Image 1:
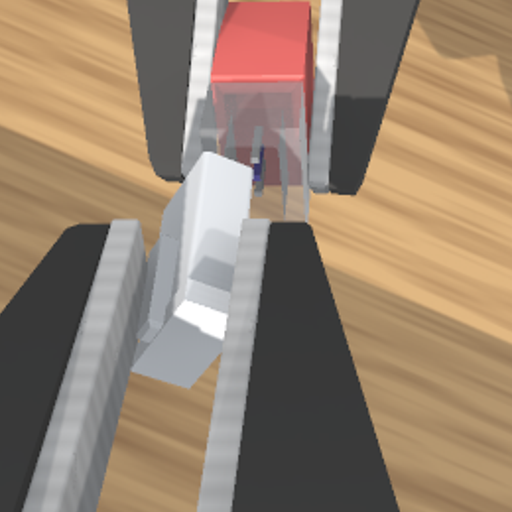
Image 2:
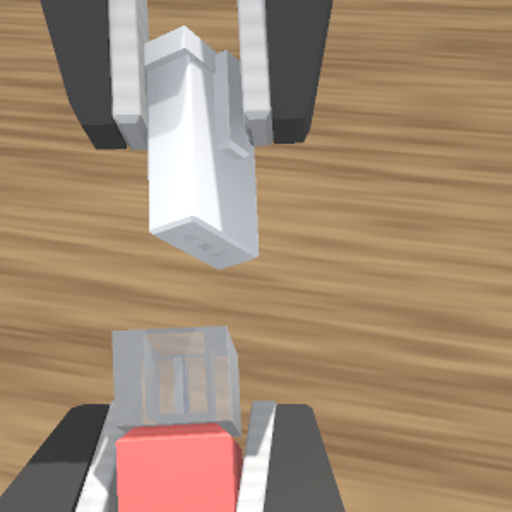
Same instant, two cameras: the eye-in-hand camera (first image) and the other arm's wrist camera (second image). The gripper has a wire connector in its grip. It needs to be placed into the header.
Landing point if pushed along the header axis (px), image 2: (210,330)
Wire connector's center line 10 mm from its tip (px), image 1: (195,282)
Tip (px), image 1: (207,189)
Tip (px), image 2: (206,246)
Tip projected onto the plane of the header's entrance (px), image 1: (216,141)
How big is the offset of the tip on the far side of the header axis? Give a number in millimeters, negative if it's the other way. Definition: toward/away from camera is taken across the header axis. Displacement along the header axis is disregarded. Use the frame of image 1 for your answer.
-5
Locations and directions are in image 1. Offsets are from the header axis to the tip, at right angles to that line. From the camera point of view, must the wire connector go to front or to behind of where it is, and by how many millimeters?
To behind, 5 mm
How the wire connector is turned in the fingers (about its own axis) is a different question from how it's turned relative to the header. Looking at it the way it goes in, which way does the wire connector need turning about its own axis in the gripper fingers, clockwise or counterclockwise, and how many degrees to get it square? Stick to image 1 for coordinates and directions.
32° counterclockwise
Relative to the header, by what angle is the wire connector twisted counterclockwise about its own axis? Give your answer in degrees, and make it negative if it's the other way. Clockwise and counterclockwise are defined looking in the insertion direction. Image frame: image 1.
-32
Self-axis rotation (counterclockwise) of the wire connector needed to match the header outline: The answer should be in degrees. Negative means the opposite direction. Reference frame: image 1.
32
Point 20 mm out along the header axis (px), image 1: (234,346)
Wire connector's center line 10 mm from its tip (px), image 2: (202,135)
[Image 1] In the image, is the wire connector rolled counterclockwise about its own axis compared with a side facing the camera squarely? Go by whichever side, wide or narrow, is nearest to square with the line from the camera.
No
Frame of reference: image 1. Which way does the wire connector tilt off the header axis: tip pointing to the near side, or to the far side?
Near side
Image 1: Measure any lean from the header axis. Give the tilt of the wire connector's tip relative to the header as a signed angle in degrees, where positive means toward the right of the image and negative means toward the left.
-2°
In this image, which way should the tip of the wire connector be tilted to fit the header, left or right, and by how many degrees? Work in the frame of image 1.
Right, 2 degrees
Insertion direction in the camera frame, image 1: [0.00, -0.65, 0.76]
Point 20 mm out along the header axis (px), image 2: (170,117)
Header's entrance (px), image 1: (255,187)
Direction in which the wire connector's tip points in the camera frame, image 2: [0.07, 0.97, -0.24]
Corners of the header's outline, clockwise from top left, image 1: (223,147), (278,146), (284,226), (233,226)
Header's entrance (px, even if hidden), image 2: (180,344)
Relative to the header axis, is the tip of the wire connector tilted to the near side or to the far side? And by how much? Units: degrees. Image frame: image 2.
Near side, 8°
